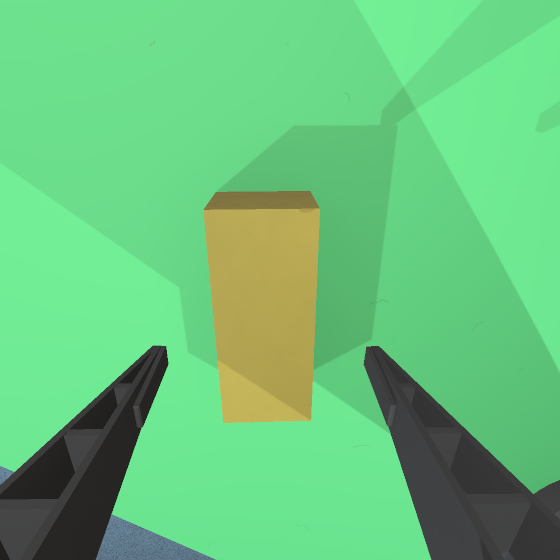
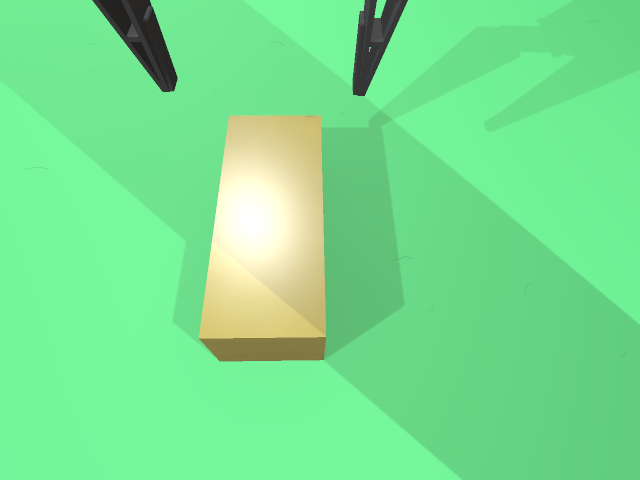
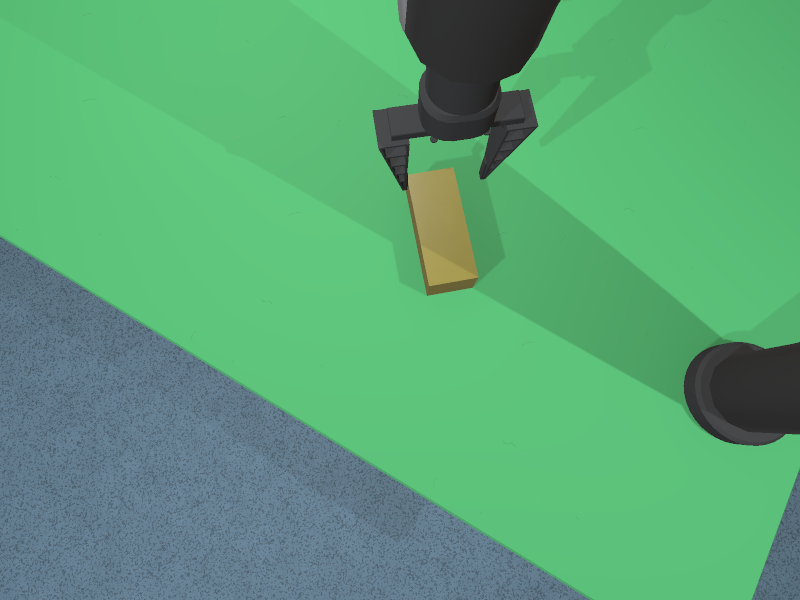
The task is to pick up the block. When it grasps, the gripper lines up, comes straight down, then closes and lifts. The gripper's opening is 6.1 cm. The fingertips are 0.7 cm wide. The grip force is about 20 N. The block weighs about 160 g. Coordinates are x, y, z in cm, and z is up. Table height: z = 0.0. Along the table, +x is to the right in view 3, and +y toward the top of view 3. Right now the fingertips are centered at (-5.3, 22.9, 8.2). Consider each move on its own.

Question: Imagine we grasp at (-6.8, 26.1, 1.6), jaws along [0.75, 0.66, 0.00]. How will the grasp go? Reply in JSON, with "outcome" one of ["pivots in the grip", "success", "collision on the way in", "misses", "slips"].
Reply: {"outcome": "slips"}

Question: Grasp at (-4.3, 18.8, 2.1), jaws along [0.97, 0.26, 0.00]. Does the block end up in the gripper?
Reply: Yes

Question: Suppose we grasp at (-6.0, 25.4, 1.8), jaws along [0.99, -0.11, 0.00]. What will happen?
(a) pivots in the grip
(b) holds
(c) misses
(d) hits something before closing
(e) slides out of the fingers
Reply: b

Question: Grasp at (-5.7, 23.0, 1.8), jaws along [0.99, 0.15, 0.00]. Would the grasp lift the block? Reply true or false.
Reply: true

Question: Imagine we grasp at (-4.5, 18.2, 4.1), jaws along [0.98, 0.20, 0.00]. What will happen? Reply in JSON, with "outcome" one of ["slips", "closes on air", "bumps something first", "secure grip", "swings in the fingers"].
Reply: {"outcome": "closes on air"}

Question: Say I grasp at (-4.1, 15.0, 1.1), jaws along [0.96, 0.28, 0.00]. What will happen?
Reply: A finger catches its edge, and pushes it aside.
